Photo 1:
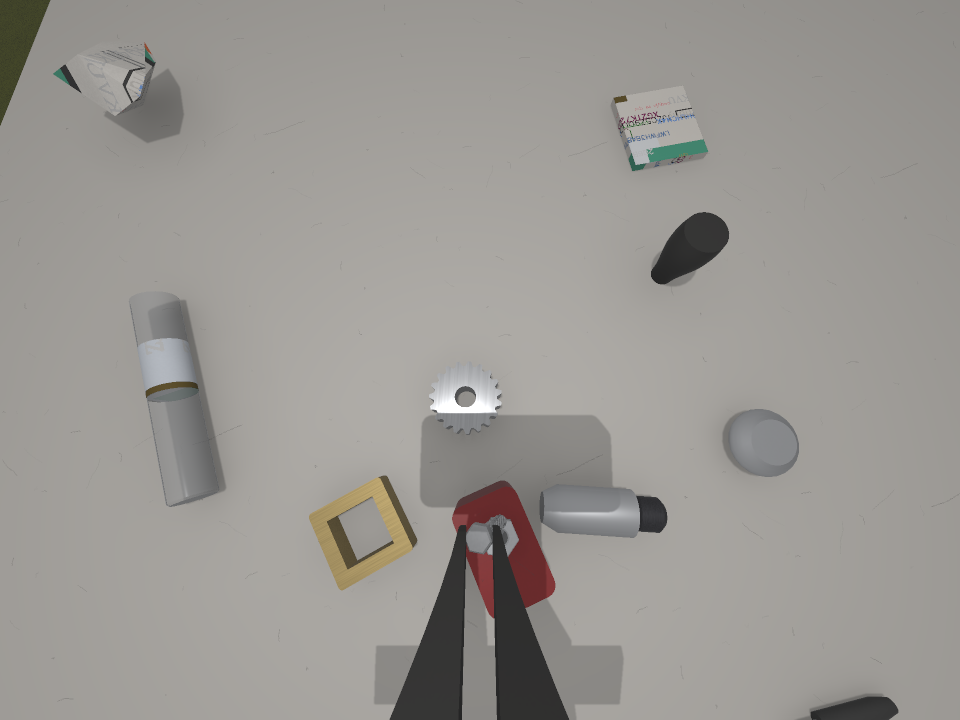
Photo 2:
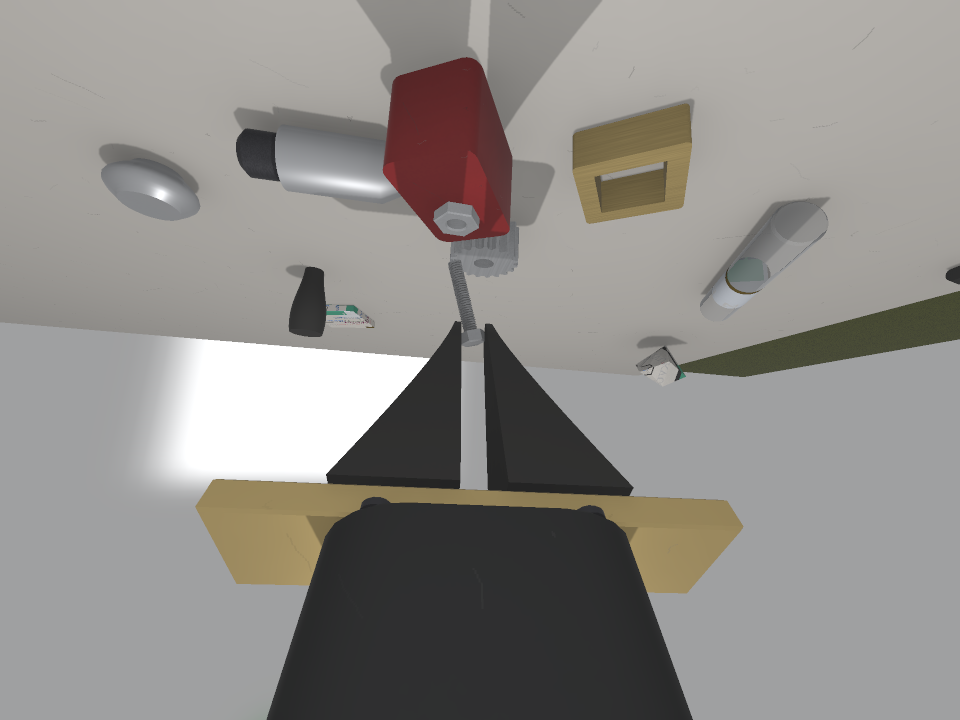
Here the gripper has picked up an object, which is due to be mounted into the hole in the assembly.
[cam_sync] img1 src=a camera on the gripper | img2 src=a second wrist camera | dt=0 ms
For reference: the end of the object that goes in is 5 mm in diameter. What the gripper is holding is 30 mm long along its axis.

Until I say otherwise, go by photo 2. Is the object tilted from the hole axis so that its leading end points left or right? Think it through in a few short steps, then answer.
Leading end at (454,262)
20 mm back along its center line: (467,316)
If it were straight, that would be at (450,317)
The difference has a component of 16.4 px right
At about 2.93 px/mm, that's 16.4 / 2.93 = 5.6 mm
Its back end leans asin(5.6 / 20) = 16° that way, so its leading end points left
Final answer: left
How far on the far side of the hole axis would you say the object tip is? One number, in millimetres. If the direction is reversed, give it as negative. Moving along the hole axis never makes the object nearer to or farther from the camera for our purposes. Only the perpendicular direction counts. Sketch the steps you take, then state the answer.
Photo 2: leading end at (454,262), hole at (456,225)
Photo 1: leading end at (500,521), hole at (499,537)
Let g be the gap along the axis, d the offset away from photo 2's camera, and s the offset to the right in photo 2
s ≈ 0.2 mm
In photo 2 it looks 12.3 mm out along the axis: 0.86 g + 0.51 d = 12.3
In photo 1 it looks -5.4 mm out along the axis: 0.22 g - 0.95 d - 0.22 s = -5.4
Solving: g = 9.6 mm, d = 7.9 mm
Final answer: +7.9
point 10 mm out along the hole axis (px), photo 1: (501,544)
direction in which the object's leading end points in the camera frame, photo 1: [0.28, 0.20, 0.94]
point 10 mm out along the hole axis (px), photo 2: (454,252)
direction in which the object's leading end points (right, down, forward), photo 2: [-0.23, -0.96, 0.16]
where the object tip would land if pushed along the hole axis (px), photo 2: (456,237)
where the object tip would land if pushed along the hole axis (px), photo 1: (499,516)
